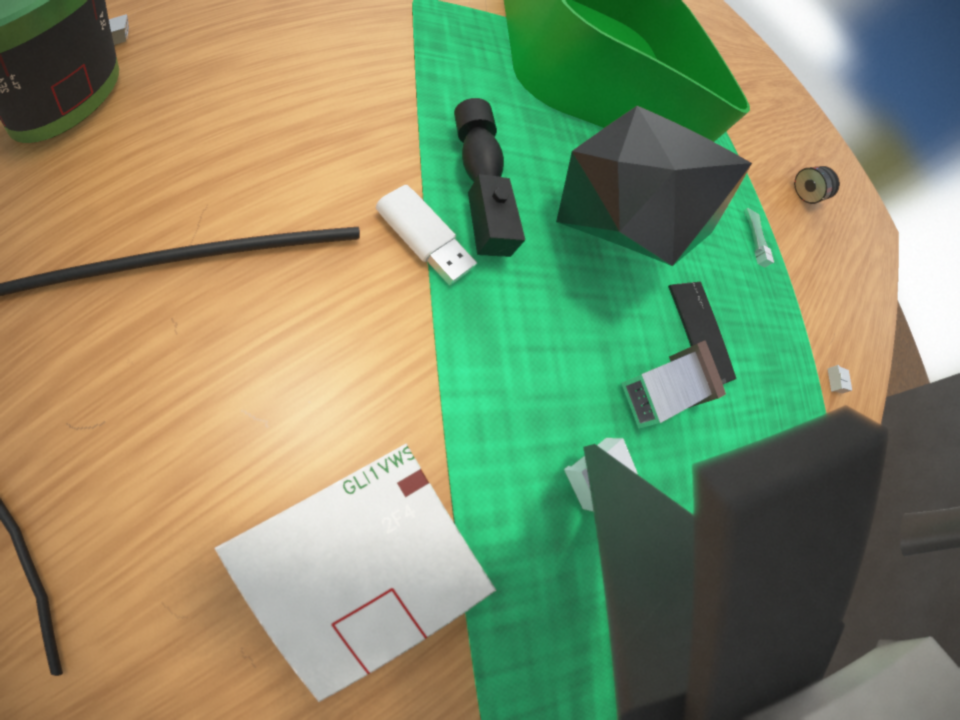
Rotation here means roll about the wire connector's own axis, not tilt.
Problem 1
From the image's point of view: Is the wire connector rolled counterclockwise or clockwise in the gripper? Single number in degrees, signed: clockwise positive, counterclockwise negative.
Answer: -13.0
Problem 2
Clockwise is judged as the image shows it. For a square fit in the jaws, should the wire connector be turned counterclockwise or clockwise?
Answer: clockwise
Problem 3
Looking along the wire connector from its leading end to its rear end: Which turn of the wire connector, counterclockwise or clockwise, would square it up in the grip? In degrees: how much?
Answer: 13.0° counterclockwise
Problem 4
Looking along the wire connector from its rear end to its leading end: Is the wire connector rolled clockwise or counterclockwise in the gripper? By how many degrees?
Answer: 13.0° counterclockwise
